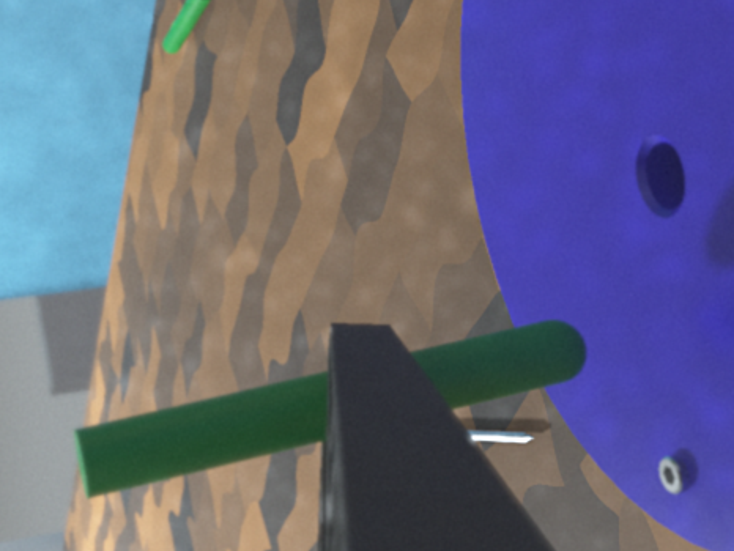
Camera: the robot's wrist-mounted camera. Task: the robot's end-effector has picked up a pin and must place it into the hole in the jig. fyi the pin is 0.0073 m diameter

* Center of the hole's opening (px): (659, 176)
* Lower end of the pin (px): (582, 344)
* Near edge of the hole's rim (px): (679, 171)
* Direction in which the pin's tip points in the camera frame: [0.96, -0.16, 0.23]
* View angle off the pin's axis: 64 deg
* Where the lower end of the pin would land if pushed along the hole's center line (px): (645, 334)
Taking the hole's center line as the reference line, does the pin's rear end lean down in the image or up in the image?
Down
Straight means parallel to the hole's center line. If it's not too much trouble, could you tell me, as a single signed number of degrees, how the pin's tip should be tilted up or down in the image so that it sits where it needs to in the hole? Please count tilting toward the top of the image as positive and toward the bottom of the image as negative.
-4°
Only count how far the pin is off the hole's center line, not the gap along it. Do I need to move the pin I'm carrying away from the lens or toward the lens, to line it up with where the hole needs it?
I need to move it toward the lens.
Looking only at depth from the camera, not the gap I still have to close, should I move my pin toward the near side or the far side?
Toward the near side.
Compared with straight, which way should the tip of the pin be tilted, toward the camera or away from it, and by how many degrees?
Away from the camera, 4°
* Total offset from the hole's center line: 20.0 mm
